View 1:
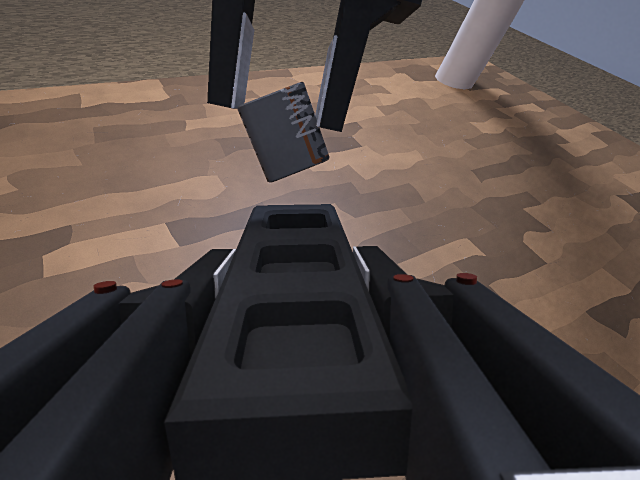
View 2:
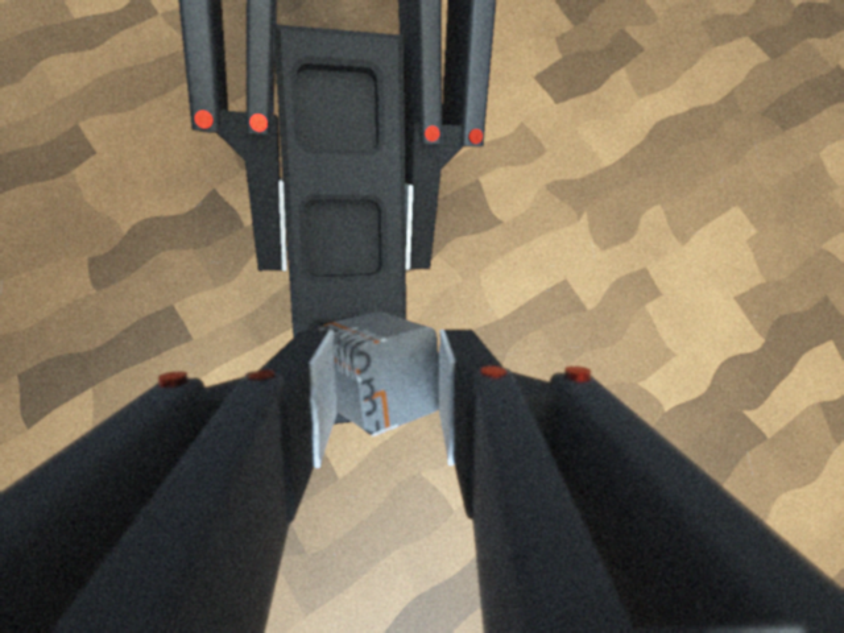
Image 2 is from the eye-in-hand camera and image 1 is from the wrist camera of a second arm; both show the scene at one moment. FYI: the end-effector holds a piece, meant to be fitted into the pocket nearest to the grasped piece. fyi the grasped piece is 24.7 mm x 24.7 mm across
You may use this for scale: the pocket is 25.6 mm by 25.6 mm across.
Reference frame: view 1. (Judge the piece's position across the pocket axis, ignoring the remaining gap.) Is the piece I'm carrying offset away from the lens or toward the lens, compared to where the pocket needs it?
It's offset toward the lens.
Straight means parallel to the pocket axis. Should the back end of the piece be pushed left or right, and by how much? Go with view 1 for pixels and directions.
Right, 20°
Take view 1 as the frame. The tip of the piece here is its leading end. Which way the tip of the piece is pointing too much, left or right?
It points too much to the right.
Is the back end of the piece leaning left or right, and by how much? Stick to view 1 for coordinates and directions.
Left, 20°
